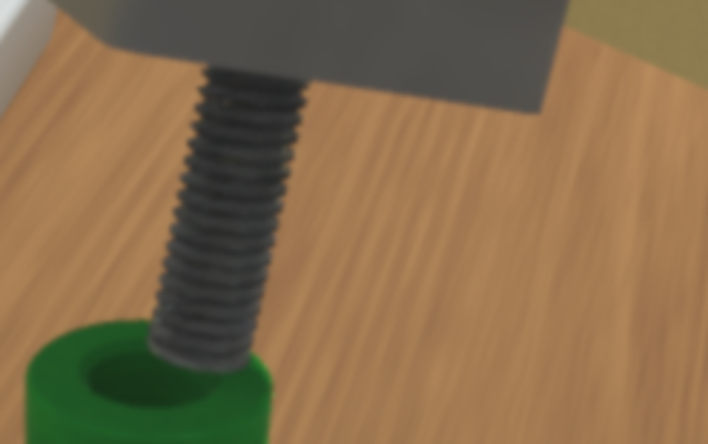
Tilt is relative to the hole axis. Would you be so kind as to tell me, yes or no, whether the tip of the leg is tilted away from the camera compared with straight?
No
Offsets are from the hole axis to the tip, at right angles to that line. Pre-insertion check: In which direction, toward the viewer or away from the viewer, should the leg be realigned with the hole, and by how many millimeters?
Toward the viewer, 1.7 mm
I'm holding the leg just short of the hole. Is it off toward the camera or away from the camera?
It's off away from the camera.
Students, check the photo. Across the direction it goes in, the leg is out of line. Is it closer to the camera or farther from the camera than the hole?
Farther
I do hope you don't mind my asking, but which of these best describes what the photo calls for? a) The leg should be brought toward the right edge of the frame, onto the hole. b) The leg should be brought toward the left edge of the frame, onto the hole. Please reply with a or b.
b
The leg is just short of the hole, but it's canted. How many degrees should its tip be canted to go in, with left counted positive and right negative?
-8°
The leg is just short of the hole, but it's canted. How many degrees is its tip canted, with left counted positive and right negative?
+8°
